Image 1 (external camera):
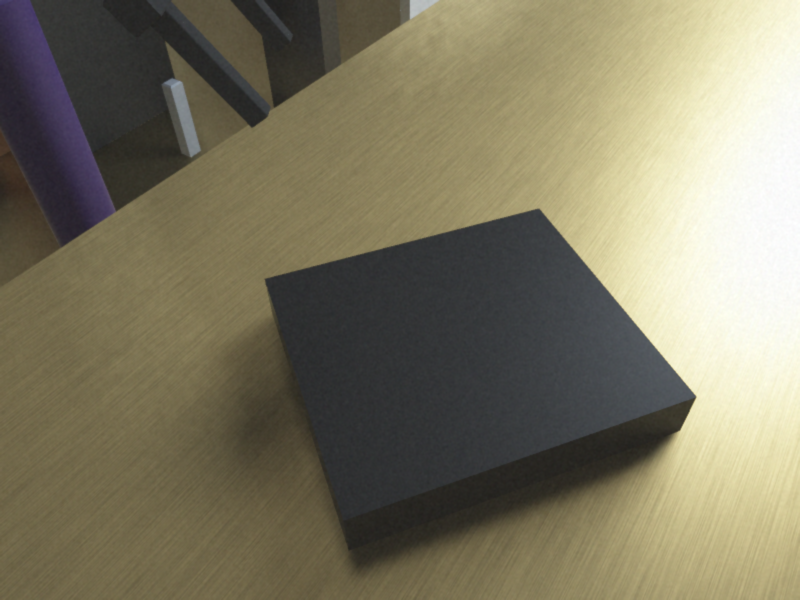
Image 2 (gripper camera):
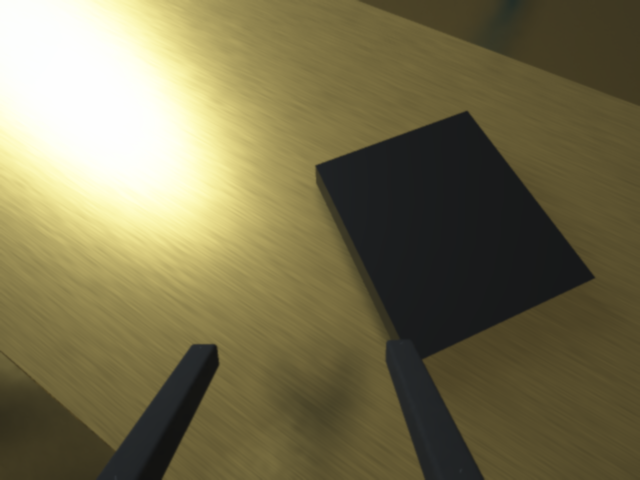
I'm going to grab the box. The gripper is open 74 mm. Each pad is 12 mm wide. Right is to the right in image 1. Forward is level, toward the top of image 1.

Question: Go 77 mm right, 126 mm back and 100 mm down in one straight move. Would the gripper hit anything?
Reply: Yes.
